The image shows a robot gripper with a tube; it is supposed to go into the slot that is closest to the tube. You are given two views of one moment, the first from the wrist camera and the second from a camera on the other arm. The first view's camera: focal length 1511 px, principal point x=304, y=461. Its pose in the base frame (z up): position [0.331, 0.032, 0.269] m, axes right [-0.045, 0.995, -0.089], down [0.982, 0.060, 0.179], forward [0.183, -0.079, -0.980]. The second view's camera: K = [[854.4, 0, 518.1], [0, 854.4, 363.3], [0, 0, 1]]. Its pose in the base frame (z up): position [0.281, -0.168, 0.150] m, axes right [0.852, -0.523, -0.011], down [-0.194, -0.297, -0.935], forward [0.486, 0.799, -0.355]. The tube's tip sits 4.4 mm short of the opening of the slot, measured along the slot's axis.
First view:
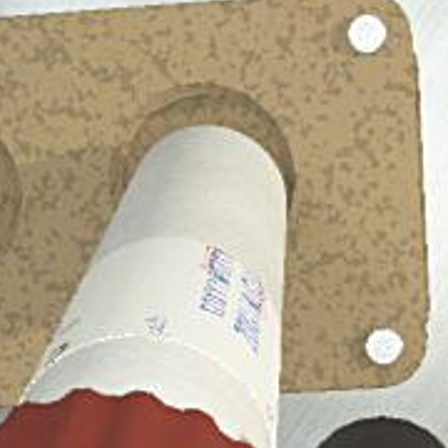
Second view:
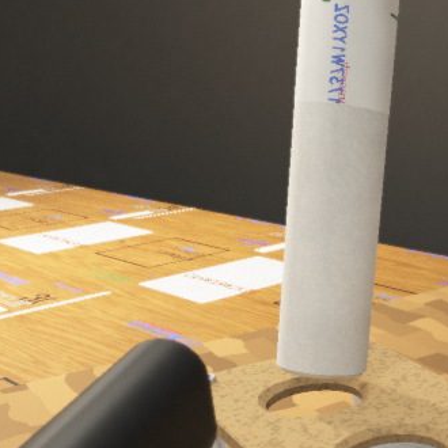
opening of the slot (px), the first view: x=201, y=179
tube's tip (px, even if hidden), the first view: x=208, y=202
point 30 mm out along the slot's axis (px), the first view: x=156, y=178
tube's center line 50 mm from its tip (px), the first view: x=177, y=325
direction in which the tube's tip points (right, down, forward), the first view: [0.00, -0.38, 0.92]
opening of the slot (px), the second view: x=314, y=394
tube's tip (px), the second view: x=321, y=370
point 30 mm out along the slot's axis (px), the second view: x=299, y=258
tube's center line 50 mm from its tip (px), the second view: x=340, y=135
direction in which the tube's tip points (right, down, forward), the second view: [-0.12, 0.98, 0.17]
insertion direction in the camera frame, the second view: [0.01, 0.93, 0.35]
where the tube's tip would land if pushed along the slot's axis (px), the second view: x=323, y=389
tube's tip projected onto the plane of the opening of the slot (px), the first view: x=214, y=202

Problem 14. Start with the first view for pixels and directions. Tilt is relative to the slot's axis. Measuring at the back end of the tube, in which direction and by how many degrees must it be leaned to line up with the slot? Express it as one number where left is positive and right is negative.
+5°

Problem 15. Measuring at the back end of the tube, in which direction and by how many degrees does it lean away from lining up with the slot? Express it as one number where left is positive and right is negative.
-5°

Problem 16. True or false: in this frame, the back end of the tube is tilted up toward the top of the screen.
False

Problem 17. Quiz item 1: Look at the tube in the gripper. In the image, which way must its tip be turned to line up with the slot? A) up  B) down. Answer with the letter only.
B

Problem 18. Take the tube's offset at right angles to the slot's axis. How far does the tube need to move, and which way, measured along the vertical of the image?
3 mm toward the top

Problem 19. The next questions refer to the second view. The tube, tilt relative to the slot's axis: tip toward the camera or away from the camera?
toward

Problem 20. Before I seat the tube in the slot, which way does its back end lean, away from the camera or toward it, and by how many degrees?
Away from the camera, by 9 degrees.
